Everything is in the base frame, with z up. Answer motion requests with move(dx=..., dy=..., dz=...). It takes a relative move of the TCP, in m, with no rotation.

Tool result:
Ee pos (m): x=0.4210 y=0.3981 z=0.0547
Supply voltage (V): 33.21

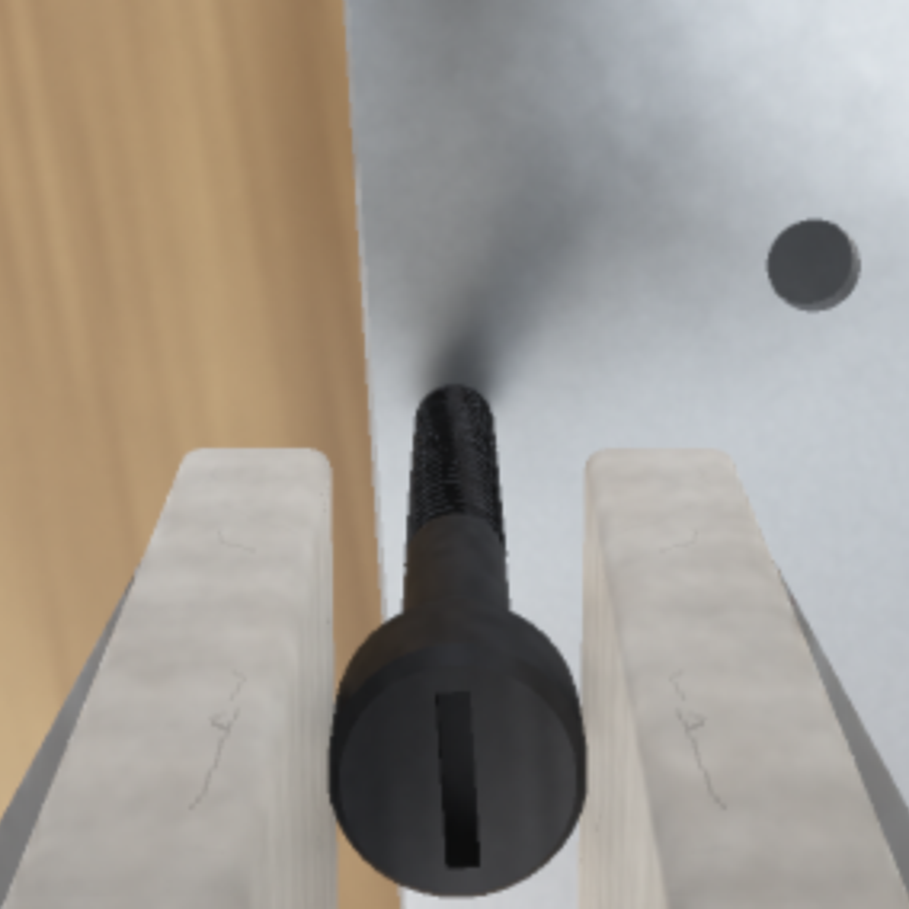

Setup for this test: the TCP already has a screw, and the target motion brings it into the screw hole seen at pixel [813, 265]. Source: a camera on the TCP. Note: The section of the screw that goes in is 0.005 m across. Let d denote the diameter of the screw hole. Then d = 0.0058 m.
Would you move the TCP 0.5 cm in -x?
move(dx=-0.0050, dy=0.0000, dz=0.0000)
